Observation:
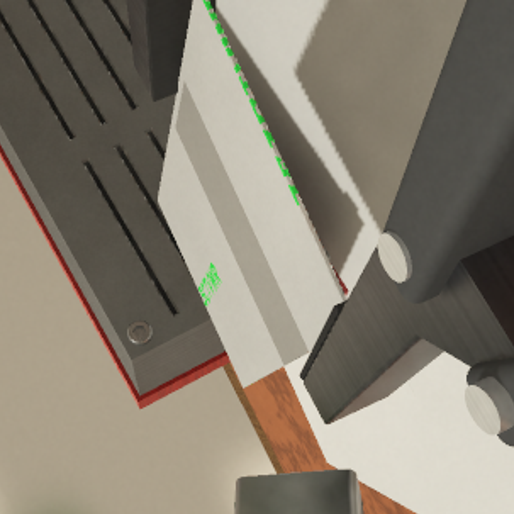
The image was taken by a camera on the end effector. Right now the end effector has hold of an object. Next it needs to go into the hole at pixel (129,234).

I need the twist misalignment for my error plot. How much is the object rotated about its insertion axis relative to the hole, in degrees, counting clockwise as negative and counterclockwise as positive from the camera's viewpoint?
-3.7°

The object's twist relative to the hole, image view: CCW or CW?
CW

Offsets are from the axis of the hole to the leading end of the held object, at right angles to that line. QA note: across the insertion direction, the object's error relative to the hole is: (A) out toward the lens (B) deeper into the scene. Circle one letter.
A

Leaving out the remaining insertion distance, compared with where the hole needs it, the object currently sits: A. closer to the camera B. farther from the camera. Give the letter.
A

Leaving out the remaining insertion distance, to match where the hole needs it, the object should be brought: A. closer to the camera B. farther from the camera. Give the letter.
B

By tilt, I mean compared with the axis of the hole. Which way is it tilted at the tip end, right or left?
left

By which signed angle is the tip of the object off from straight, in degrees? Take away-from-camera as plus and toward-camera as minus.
+10.9°

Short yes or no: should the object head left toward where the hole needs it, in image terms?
Yes

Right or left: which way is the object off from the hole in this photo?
It's off to the right.

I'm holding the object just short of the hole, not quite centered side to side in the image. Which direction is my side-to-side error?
Rightward.
